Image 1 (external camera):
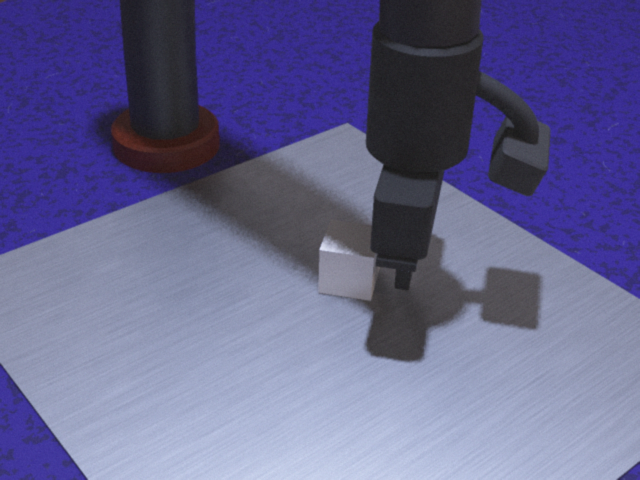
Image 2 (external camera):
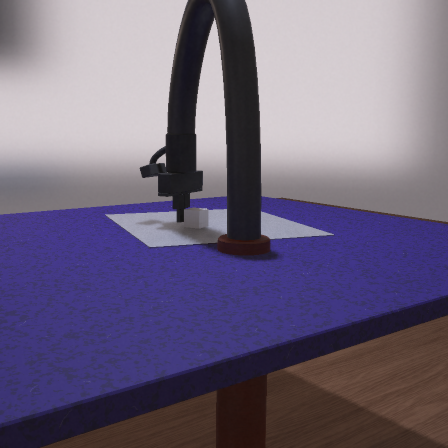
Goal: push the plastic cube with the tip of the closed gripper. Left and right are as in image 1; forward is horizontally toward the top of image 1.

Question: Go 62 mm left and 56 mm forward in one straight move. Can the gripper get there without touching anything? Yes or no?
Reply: No
